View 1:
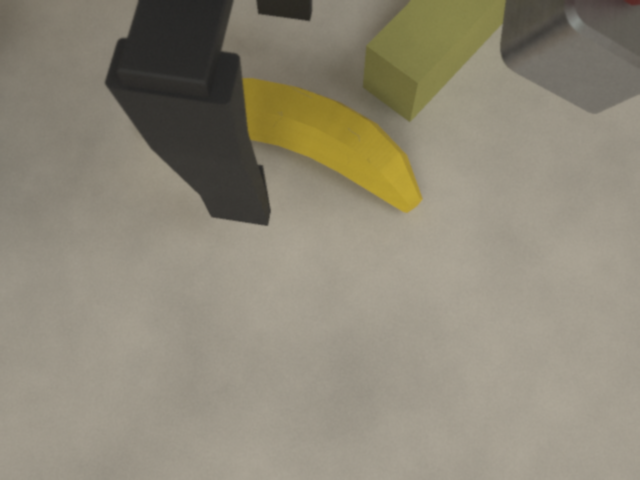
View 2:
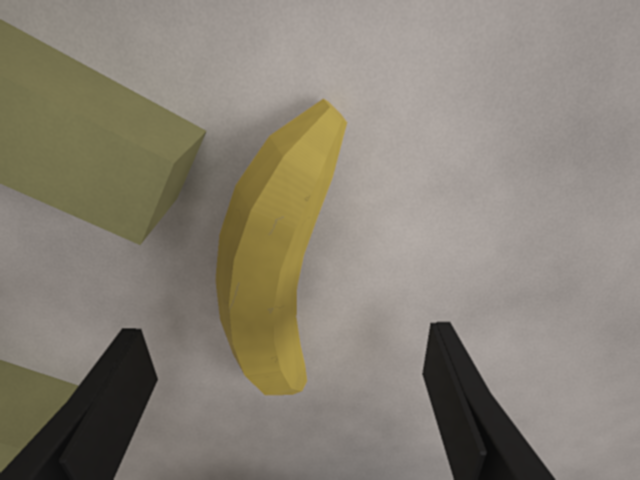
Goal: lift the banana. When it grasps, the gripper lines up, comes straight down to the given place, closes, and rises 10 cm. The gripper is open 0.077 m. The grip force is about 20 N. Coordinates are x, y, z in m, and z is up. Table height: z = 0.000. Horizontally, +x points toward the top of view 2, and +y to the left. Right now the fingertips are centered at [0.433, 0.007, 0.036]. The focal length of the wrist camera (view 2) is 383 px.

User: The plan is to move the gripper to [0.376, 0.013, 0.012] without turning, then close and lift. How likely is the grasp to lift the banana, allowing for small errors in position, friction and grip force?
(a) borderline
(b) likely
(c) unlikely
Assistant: c
